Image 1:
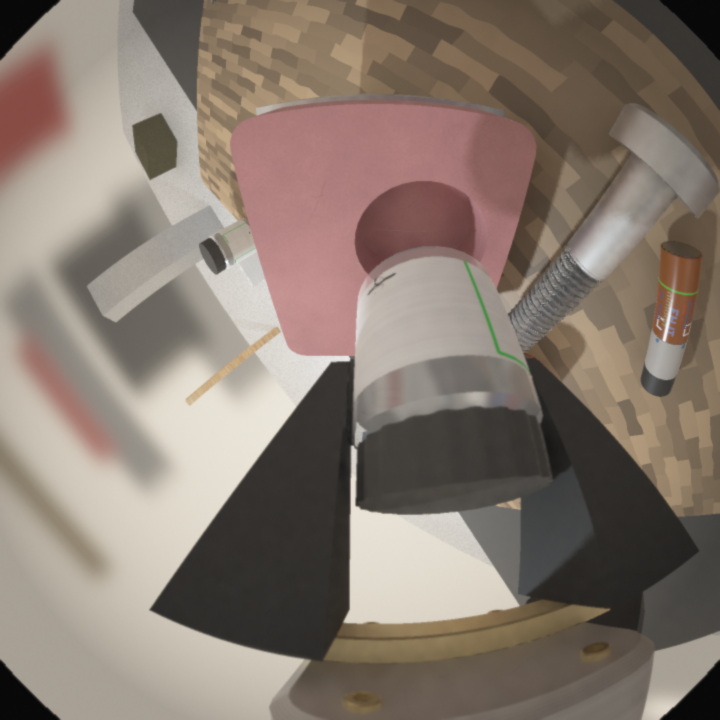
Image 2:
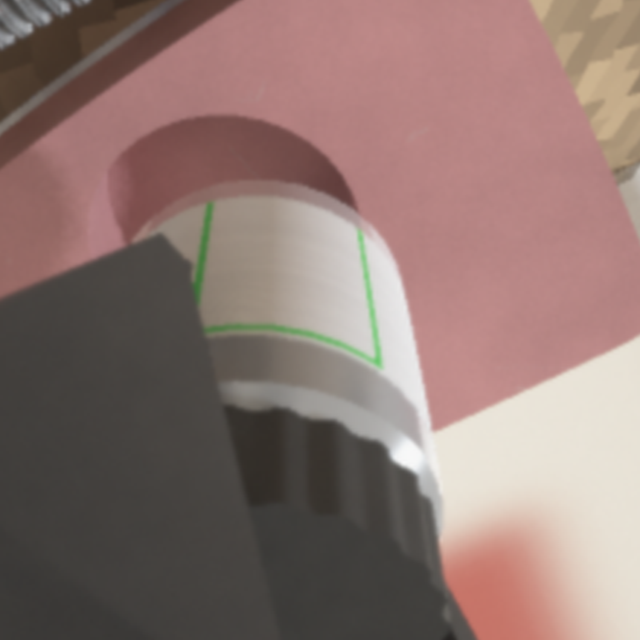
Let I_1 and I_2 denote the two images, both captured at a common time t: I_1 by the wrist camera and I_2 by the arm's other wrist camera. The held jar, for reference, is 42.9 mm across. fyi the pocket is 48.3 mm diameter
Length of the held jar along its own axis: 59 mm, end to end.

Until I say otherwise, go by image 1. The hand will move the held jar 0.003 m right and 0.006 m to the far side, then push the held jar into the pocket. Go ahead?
No. That move goes the wrong way. Shift the held jar 0.003 m right and 0.006 m to the near side. Then push it straight in.
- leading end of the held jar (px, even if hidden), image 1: [426, 301]
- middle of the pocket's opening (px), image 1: [422, 244]
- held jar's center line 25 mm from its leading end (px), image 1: [438, 367]
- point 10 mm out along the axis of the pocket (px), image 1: [426, 259]
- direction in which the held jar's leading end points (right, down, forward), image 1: [0.02, -0.80, 0.60]
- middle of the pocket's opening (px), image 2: [224, 242]
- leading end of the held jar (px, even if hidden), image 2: [258, 302]
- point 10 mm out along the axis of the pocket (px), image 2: [220, 273]
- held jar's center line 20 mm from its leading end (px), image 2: [255, 387]
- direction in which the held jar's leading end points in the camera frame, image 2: [0.05, -0.66, 0.75]
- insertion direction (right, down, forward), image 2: [0.04, -0.66, 0.75]
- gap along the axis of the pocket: 0.023 m
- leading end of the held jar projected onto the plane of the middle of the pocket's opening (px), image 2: [261, 228]
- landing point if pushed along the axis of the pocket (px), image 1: [417, 260]

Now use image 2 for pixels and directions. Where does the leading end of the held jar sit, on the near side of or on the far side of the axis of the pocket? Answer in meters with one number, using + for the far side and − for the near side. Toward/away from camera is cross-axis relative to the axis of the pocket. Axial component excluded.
-0.003
